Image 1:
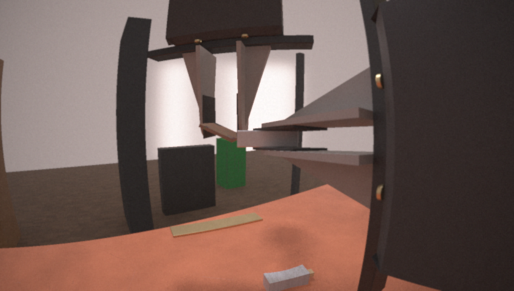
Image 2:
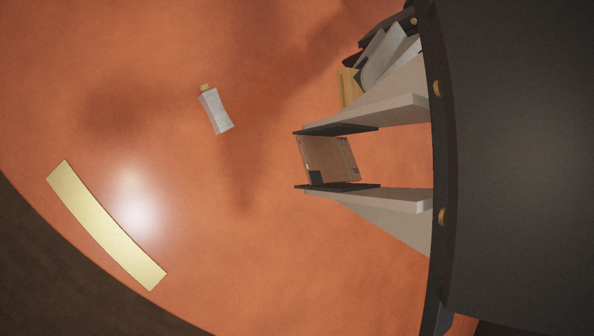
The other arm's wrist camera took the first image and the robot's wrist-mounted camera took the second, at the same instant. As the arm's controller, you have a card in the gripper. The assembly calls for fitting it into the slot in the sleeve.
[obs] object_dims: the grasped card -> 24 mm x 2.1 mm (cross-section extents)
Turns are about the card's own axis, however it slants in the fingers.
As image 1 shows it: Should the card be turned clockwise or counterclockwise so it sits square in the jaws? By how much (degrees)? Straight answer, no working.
24 degrees counterclockwise
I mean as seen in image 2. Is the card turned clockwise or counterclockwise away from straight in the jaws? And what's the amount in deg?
24 degrees counterclockwise
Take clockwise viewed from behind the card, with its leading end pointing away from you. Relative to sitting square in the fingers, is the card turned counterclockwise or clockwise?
counterclockwise
